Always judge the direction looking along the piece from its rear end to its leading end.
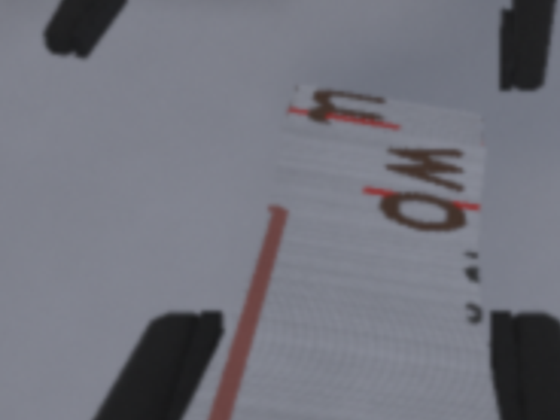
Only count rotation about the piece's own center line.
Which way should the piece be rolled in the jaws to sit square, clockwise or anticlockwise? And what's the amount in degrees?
Anticlockwise, 10°

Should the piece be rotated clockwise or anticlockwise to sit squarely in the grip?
Anticlockwise
